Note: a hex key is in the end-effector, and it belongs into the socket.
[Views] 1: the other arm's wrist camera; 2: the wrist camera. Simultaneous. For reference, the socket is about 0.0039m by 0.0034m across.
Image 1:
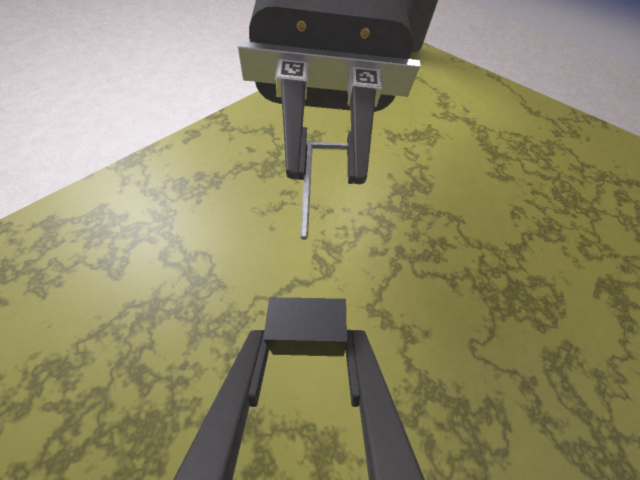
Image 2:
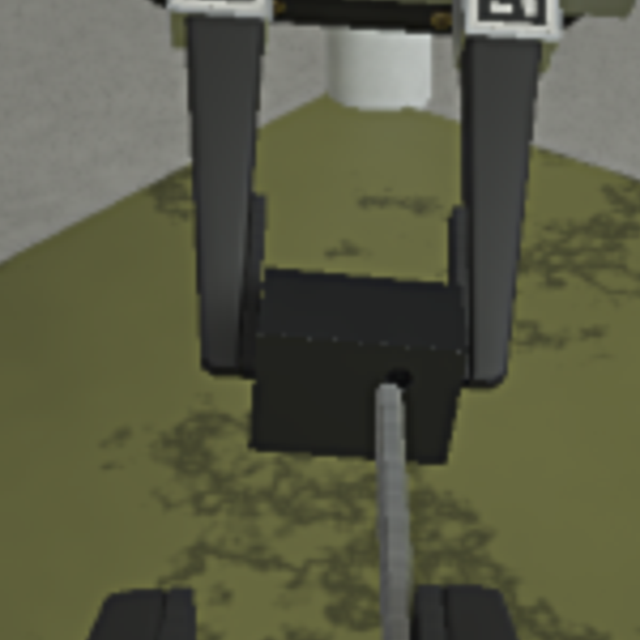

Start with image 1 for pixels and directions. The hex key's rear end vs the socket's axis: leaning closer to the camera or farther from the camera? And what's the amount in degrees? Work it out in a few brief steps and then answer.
Tip at [304, 238]
50 mm back along its center line: [309, 152]
If it were straight, that would be at [310, 157]
The difference has a component of 4.5 px closer to the camera
At about 1.65 px/mm, that's 4.5 / 1.65 = 2.7 mm
Its rear end leans asin(2.7 / 50) = 3° that way, so its tip points farther from the camera
Final answer: Closer, 3°
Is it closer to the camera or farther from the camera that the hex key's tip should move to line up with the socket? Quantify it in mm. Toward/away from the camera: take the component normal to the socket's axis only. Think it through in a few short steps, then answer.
Image 1: tip at [304, 238], socket at [294, 303]
Image 2: tip at [387, 391], socket at [398, 380]
Let g be the gap along the axis, d the offset away from image 1's camera, and s the offset to the right in image 1
s ≈ 1.7 mm
In image 1 it looks 25.7 mm out along the axis: 0.93 g - 0.38 d = 25.7
In image 2 it looks 1.3 mm out along the axis: 0.65 g + 0.76 d - 0.02 s = 1.3
Solving: g = 21.0 mm, d = -16.2 mm
Final answer: Farther, 16.2 mm
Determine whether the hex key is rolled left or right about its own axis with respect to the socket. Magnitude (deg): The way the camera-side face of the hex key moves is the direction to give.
Unclear from this view: somewhere between 10° left and 46° right. A closer look or another angle would help.
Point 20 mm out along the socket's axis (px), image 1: [297, 261]
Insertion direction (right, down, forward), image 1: [-0.03, 0.82, -0.58]
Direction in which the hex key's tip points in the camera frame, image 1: [-0.02, 0.85, -0.53]
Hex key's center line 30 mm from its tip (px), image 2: [396, 581]
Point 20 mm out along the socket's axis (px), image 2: [401, 482]
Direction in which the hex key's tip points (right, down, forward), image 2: [-0.02, -0.49, 0.87]
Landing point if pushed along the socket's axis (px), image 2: [386, 287]
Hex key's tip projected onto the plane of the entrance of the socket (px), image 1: [300, 286]
